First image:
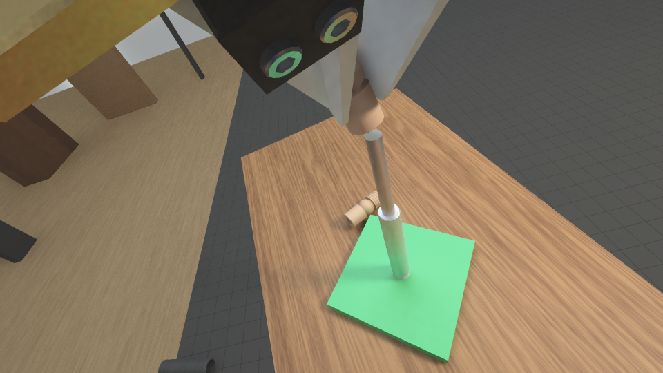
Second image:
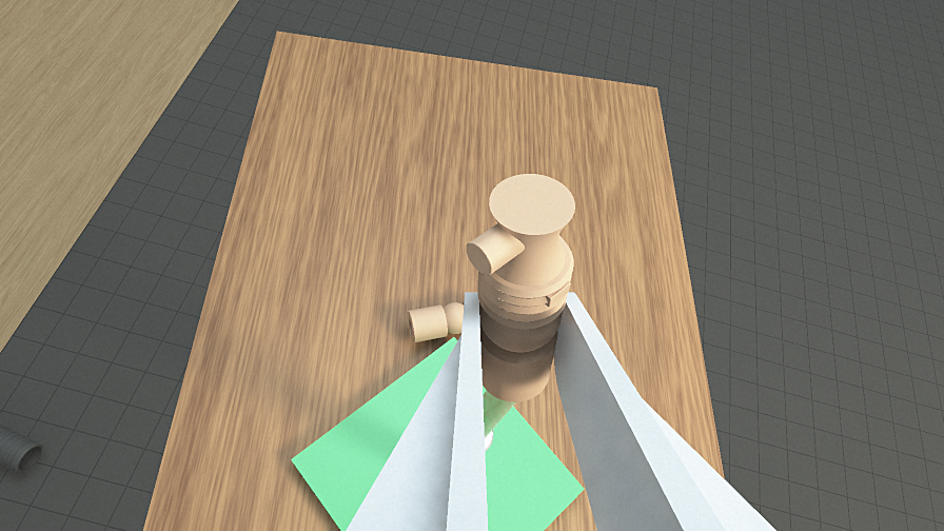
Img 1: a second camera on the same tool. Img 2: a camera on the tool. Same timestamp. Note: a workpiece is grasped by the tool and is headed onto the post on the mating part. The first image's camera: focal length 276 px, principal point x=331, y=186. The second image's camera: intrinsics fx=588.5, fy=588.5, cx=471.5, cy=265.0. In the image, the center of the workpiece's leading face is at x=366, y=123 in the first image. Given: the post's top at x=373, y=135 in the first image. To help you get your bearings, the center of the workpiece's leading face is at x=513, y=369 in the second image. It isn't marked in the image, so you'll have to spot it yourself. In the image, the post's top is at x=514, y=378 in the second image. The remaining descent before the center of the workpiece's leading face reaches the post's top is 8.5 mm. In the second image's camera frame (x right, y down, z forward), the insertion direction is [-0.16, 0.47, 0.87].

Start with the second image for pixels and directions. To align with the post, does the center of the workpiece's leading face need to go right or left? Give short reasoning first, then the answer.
Bottom at x=513, y=369, post at x=514, y=378
Gap along the axis ≈ 8.5 mm
Pushed straight on, it lands at x=506, y=379
Its miss has a component of 8.3 px left
Scale that way ≈ 3.74 px/mm
Offset = 8.3 / 3.74 = 2.2 mm
Answer: right

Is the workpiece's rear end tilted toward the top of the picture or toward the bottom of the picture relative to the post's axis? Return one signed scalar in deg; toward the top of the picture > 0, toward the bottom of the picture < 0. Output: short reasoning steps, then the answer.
Bottom at x=513, y=369
50 mm back along its center line: x=528, y=235
If it were straight, that would be at x=577, y=279
The difference has a component of 44.7 px toward the top of the picture
At about 4.9 px/mm, that's 44.7 / 4.9 = 9.1 mm
Its rear end leans asin(9.1 / 50) = 10° that way, so its bottom points toward the bottom of the picture
Answer: +10

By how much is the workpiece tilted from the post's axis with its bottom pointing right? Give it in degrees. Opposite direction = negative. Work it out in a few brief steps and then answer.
Bottom at x=513, y=369
50 mm back along its center line: x=528, y=235
If it were straight, that would be at x=577, y=279
The difference has a component of 43.9 px left
At about 5.42 px/mm, that's 43.9 / 5.42 = 8.1 mm
Its rear end leans asin(8.1 / 50) = 9° that way, so its bottom points right
Answer: +9
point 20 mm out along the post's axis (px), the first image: x=365, y=100
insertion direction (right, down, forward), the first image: [0.27, 0.66, 0.70]
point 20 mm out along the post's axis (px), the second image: x=533, y=352
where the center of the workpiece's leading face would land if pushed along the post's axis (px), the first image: x=369, y=137
